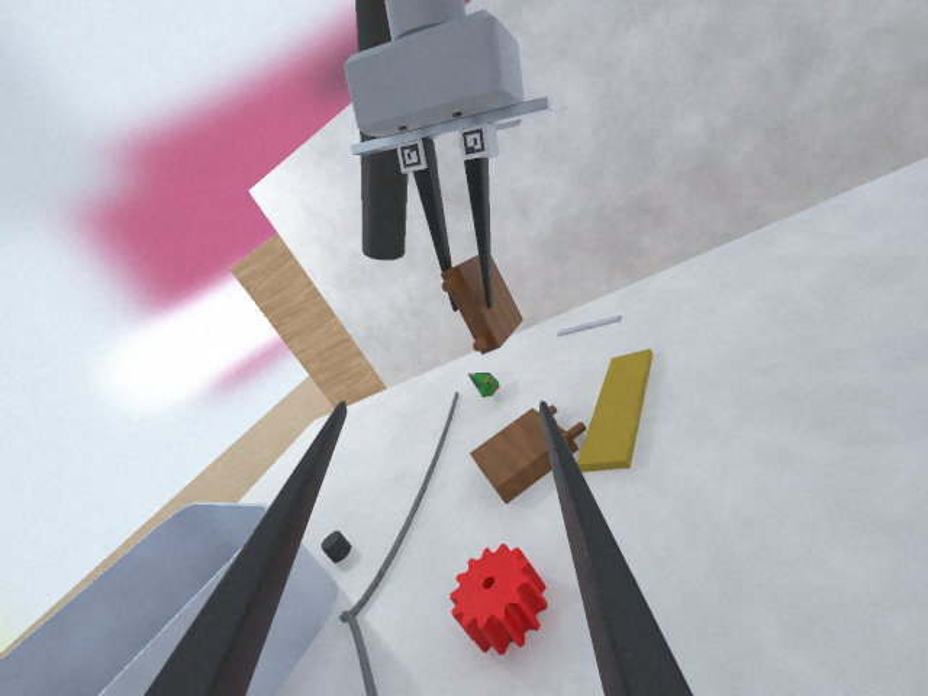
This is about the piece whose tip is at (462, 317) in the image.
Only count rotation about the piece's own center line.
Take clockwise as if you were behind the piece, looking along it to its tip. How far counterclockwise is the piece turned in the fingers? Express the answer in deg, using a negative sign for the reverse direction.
-20
